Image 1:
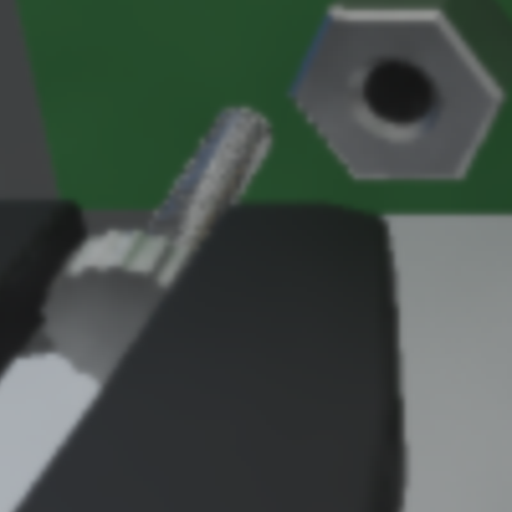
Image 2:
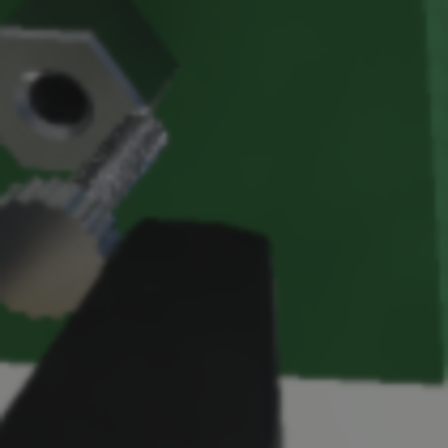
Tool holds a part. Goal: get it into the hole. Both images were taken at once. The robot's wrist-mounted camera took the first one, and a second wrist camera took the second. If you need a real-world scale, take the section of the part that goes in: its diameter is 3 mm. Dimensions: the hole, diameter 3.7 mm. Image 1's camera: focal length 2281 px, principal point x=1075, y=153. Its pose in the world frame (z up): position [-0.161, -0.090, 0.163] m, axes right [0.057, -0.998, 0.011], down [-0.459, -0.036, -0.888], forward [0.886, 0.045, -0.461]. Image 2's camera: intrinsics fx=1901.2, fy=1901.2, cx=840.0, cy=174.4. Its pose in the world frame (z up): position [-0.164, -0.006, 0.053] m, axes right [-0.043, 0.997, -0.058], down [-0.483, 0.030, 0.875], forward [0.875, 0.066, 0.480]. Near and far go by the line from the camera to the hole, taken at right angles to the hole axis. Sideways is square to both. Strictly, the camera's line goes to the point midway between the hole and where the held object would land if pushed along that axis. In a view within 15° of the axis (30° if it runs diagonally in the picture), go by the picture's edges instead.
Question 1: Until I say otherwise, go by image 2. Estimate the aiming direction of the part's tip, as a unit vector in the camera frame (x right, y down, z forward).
[0.00, -0.41, 0.91]
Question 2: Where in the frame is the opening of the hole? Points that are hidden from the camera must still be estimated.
x=54, y=104
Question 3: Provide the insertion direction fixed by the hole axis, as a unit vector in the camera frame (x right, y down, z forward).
[0.01, -0.48, 0.88]
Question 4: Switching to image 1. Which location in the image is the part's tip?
x=244, y=131
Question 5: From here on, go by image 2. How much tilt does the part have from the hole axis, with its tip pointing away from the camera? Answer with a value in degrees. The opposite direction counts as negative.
4
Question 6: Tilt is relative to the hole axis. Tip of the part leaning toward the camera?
No
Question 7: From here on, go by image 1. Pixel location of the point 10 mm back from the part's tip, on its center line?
x=177, y=240
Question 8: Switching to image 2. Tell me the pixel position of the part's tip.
x=143, y=133
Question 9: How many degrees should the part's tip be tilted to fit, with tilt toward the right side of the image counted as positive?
-3°
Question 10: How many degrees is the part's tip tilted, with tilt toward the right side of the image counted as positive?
3°
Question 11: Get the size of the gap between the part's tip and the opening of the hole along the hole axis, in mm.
3.5 mm
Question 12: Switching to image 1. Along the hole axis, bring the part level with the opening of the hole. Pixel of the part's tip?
x=266, y=101
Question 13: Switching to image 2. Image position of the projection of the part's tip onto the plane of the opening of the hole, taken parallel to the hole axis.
x=162, y=107
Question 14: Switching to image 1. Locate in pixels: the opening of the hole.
x=394, y=99
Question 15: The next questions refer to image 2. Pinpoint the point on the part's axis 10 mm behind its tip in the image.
x=84, y=202
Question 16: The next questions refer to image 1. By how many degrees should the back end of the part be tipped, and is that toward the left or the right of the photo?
3°, toward the left.
